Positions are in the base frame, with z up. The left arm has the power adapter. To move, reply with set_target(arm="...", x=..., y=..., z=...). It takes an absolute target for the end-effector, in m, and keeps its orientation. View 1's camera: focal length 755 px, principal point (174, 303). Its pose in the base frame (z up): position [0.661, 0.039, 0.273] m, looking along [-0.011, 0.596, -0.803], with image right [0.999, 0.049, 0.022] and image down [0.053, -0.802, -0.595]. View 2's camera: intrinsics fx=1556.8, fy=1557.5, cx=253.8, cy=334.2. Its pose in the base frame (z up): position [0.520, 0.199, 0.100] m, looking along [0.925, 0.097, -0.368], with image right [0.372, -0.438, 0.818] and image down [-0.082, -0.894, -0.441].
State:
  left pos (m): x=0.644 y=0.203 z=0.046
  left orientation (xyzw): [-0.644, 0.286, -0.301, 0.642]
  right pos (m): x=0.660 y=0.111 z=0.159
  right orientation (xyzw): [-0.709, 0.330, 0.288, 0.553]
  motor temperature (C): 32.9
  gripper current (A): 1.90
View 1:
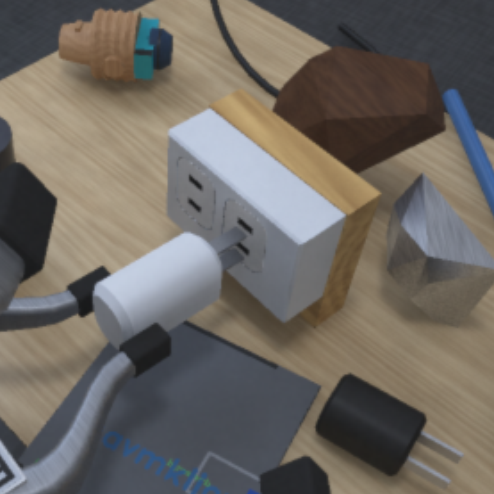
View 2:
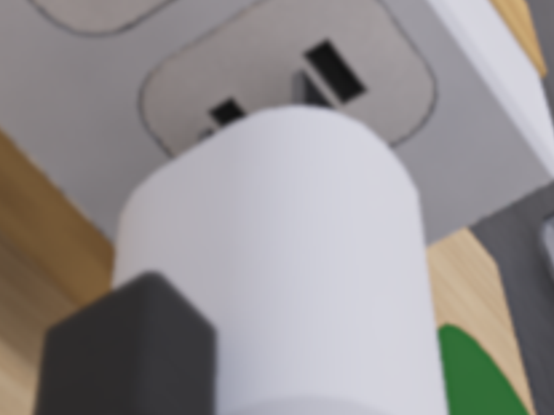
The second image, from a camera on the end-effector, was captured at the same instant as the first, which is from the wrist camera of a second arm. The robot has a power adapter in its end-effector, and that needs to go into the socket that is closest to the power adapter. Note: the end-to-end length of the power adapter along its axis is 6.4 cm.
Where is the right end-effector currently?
x=0.660 y=0.111 z=0.159
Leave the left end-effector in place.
set_target(arm="left", x=0.644, y=0.203, z=0.046)
